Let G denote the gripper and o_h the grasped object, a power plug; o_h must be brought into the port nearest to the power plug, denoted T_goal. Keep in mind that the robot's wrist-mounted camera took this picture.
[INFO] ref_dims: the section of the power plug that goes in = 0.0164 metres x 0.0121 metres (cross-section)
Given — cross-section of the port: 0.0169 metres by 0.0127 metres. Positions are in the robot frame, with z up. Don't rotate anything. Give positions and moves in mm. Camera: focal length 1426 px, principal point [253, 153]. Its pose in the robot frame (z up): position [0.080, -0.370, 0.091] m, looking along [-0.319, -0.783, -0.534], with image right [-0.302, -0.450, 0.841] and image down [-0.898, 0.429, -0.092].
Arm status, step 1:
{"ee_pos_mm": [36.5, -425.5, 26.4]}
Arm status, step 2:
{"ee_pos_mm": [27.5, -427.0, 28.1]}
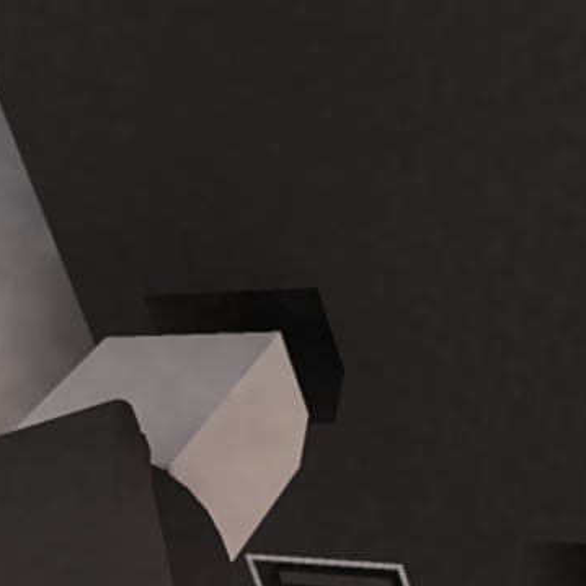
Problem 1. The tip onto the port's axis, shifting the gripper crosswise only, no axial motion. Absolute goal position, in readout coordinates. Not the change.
[27.4, -427.0, 28.1]

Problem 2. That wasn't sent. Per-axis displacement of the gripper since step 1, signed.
[-9.0, -1.5, 1.7]
